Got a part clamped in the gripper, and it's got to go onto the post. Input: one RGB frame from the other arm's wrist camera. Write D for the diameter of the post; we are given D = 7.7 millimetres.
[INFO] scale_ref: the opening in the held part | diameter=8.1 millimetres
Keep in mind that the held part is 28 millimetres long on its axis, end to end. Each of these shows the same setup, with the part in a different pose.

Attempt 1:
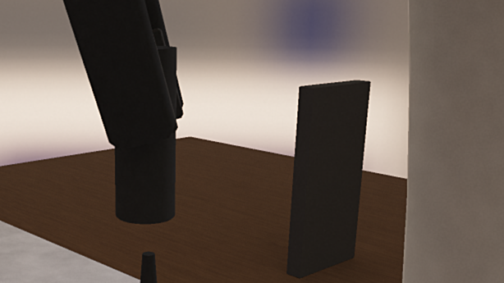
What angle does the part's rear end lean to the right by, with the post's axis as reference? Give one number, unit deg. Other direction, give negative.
0.0
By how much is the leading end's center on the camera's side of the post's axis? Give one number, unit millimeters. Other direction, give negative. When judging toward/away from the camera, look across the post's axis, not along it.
+4.3
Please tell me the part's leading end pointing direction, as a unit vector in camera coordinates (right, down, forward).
[0.00, 0.96, 0.29]

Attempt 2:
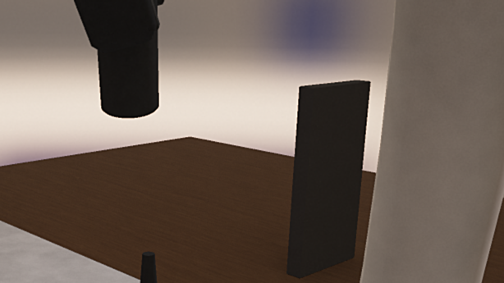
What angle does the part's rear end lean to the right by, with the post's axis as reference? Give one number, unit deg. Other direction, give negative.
-1.6
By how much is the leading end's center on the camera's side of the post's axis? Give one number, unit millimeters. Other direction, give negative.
-3.6
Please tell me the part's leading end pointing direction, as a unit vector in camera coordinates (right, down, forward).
[0.03, 0.85, 0.53]

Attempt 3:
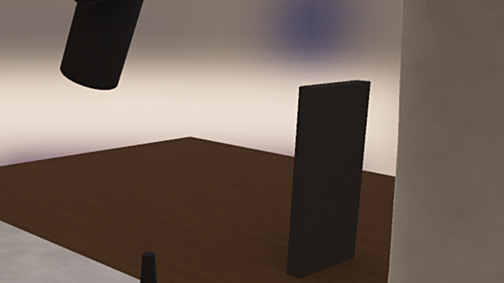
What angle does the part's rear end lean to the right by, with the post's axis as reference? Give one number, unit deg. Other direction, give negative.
+16.9
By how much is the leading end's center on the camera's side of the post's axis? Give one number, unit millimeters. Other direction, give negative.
-2.0
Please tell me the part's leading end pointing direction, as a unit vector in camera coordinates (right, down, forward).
[-0.30, 0.83, 0.47]

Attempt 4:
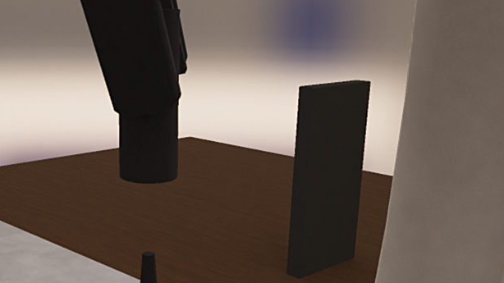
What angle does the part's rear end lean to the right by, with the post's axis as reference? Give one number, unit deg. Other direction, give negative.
+0.1
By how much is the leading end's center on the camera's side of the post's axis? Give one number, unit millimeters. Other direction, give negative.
0.0
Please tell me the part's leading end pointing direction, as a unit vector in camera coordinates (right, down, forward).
[0.00, 0.96, 0.29]

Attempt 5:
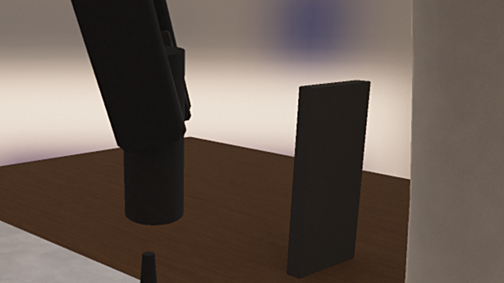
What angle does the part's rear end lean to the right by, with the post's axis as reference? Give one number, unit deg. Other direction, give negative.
-0.6
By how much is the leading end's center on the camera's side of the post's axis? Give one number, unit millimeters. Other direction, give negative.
+2.5
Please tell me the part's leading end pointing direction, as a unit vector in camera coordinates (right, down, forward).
[0.01, 0.92, 0.39]

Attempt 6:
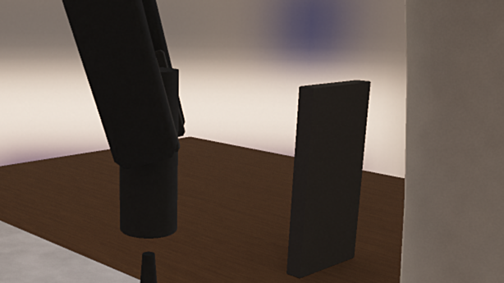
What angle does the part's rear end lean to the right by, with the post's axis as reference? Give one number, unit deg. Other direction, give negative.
0.0
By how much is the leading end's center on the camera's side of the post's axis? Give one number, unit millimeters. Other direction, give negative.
0.0
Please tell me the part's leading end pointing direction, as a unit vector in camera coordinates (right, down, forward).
[0.00, 0.96, 0.29]
